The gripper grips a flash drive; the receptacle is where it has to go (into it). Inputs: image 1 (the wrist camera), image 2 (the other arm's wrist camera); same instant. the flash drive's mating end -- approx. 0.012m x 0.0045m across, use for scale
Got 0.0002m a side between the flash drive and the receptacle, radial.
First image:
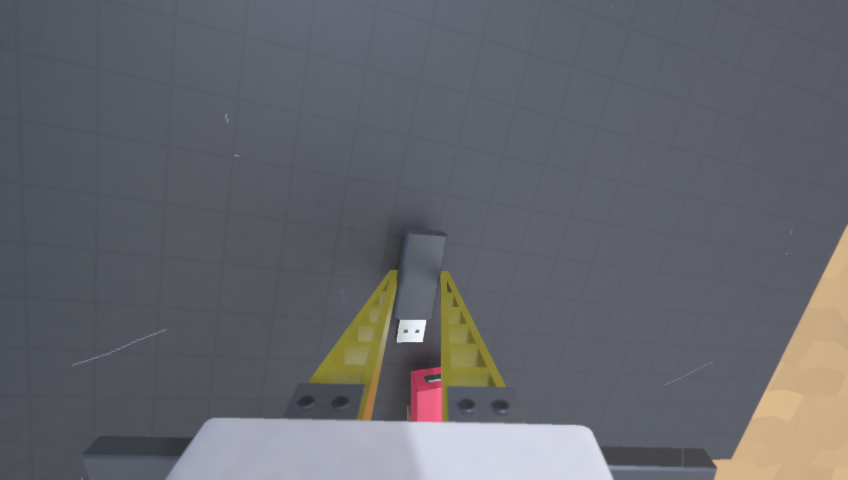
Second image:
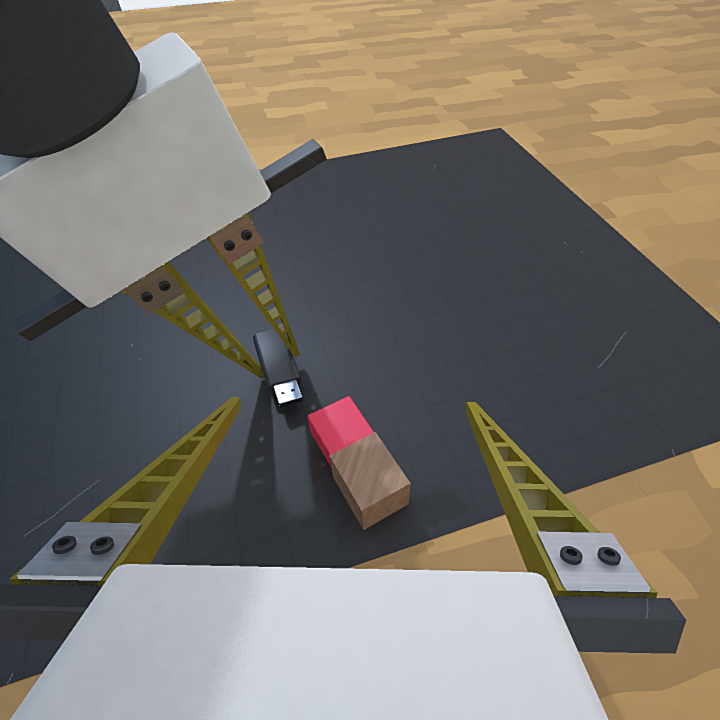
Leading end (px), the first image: (408, 339)
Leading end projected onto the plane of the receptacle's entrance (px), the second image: (306, 430)
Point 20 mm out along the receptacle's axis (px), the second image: (312, 386)
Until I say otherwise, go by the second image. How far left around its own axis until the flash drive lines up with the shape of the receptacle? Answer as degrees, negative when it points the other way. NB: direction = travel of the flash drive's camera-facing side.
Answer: 2
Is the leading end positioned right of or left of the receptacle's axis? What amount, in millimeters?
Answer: 13.5 mm left
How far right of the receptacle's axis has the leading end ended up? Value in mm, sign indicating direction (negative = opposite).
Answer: -13.5
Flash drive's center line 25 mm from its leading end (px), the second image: (279, 367)
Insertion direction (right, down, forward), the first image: [-0.02, 0.95, 0.32]
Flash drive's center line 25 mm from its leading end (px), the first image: (417, 288)
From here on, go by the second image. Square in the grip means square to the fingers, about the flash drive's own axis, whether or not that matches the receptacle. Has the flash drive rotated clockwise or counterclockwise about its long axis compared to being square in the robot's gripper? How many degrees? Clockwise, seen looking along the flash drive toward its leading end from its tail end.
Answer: 17 degrees counterclockwise
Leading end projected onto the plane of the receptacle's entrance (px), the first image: (408, 375)
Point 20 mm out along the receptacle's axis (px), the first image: (439, 339)
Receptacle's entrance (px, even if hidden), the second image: (329, 413)
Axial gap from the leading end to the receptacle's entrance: 19.1 mm
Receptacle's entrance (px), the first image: (438, 377)
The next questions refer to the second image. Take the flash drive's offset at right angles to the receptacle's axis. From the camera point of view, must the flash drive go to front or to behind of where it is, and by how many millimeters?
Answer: To front, 1.7 mm
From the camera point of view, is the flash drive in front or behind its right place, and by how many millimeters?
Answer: Behind, 1.7 mm
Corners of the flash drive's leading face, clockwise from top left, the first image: (394, 337), (420, 337), (422, 342), (396, 342)
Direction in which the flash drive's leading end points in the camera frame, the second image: [0.36, 0.72, -0.59]
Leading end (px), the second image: (291, 402)
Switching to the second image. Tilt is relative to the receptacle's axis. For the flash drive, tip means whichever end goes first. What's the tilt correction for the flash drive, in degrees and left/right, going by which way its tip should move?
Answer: 9° right
